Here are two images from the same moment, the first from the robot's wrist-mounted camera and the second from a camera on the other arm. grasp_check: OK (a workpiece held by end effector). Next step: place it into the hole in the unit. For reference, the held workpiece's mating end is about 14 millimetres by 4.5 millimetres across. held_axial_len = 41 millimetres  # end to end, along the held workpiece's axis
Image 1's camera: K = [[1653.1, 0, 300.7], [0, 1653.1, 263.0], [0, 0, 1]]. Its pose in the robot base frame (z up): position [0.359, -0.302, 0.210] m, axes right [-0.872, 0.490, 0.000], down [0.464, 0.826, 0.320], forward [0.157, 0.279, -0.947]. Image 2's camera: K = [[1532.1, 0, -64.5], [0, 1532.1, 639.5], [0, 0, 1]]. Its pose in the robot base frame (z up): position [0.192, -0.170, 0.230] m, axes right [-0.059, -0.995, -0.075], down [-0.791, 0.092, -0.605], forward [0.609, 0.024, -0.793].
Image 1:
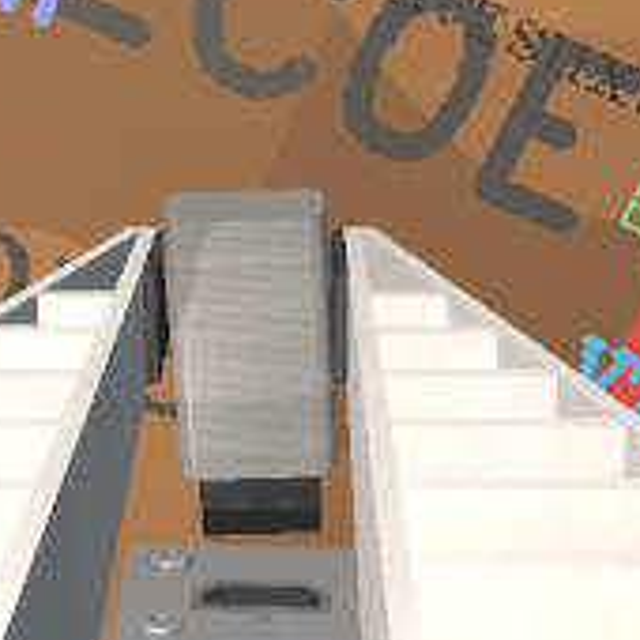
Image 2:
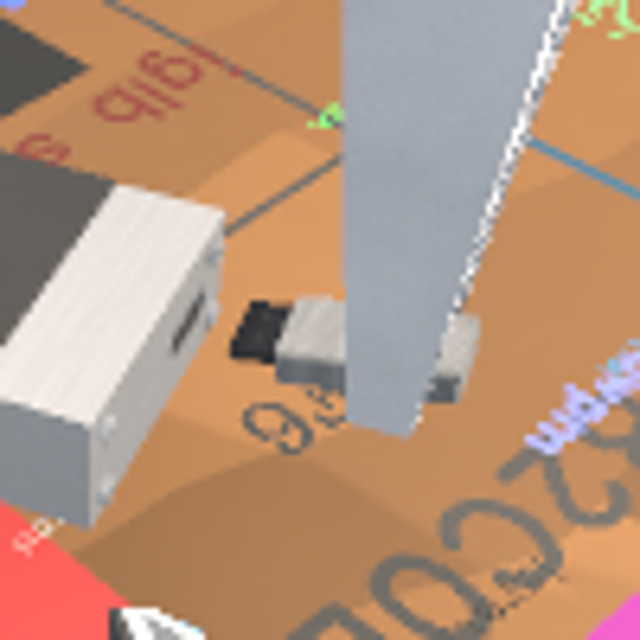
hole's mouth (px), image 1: [261, 596]
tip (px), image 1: [263, 524]
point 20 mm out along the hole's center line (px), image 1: [265, 445]
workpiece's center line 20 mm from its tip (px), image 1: [254, 377]
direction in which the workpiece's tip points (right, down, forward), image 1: [0.04, 0.90, 0.44]
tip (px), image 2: [239, 333]
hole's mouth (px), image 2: [188, 323]
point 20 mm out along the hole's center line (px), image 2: [289, 351]
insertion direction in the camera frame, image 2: [-0.88, -0.33, 0.33]
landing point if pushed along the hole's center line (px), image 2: [188, 319]
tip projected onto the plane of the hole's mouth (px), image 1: [261, 600]
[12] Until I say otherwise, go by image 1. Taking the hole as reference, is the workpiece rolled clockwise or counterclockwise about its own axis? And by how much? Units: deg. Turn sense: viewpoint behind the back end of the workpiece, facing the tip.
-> 0.0 degrees
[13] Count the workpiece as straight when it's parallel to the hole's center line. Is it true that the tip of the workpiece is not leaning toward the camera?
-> Yes
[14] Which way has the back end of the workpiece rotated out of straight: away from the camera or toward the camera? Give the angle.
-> Toward the camera, 7.5°
